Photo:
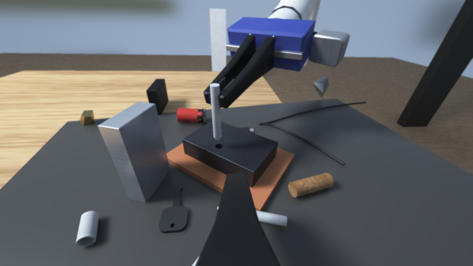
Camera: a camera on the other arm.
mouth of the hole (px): (219, 146)
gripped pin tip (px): (217, 139)
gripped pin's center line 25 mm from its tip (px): (216, 122)
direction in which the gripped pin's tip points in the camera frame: [-0.01, 0.82, 0.58]
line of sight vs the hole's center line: 53°
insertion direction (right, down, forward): [-0.03, 0.84, 0.54]
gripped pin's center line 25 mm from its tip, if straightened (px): (217, 122)
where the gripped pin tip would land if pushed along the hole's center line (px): (218, 147)
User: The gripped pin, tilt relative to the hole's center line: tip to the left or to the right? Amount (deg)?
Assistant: right, 1°
